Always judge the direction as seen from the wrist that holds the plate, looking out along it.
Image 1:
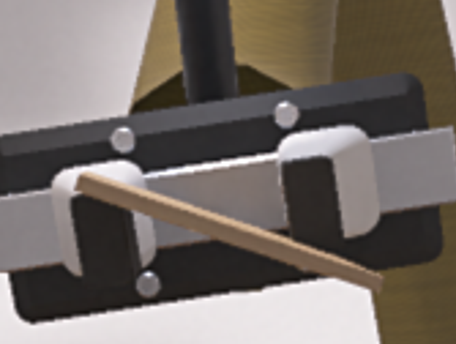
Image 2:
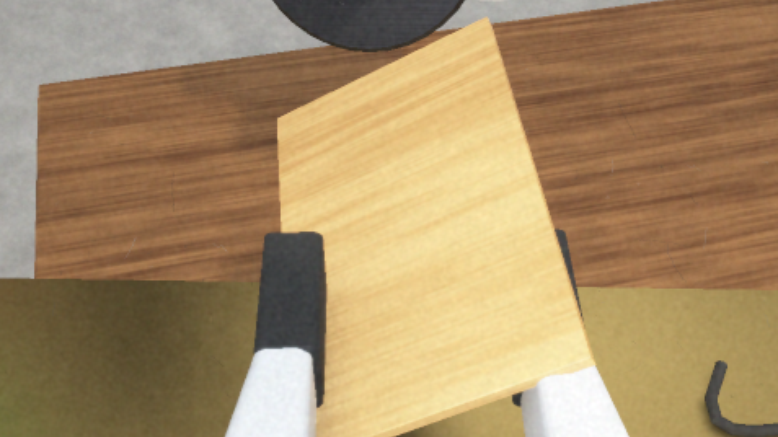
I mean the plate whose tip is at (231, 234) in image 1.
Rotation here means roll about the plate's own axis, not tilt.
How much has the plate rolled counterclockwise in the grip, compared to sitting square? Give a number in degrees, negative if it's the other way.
28
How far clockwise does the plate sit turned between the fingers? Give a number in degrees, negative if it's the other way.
-28
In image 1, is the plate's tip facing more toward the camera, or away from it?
Toward
